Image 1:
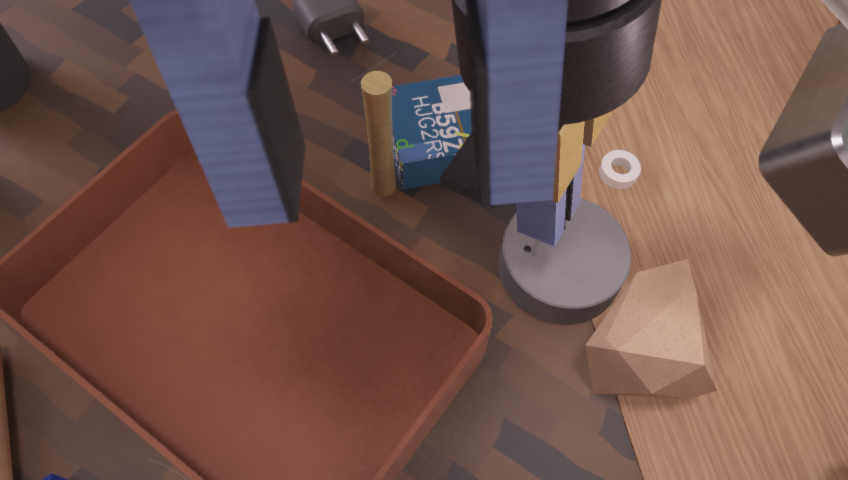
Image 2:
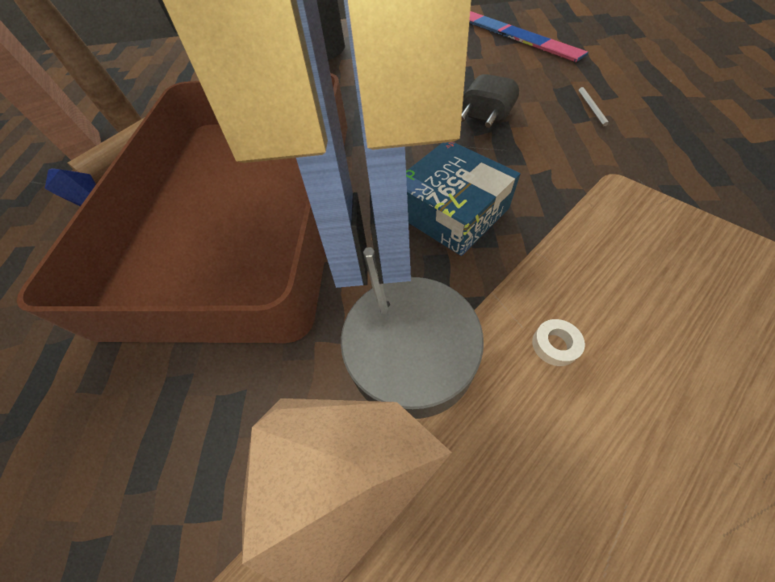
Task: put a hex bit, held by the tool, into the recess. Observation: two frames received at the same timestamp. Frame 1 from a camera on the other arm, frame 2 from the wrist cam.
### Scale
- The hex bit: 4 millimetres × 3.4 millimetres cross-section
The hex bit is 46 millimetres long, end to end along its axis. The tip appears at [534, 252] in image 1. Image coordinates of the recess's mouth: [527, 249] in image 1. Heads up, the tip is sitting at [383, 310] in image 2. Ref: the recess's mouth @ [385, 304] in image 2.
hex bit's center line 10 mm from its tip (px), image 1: [538, 243]
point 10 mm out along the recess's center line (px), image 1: [530, 238]
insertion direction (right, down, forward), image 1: [-0.01, 0.48, 0.88]
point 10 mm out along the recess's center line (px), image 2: [383, 292]
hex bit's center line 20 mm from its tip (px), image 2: [378, 289]
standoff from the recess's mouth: 1.7 mm
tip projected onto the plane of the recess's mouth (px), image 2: [384, 312]
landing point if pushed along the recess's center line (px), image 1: [533, 254]
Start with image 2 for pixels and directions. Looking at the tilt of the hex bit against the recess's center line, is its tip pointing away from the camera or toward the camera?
away
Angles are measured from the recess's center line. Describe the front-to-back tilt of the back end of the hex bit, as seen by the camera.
Leaning toward the camera
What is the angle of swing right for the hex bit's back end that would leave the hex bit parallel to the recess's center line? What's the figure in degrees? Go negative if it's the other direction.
2
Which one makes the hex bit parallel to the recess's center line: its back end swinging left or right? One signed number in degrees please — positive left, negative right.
-2
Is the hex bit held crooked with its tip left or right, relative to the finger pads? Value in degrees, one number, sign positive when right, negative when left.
1
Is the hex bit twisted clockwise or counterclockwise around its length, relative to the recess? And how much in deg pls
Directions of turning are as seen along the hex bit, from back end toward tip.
Hard to tell from this view: probably between 5° counterclockwise and 32° counterclockwise. A closer look or another angle would help.
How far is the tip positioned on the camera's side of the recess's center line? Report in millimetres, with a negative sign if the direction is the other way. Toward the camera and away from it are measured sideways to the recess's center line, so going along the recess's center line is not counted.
3.7
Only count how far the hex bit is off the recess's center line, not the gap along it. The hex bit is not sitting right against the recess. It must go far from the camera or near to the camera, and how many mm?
Far from the camera, by 3.7 mm.
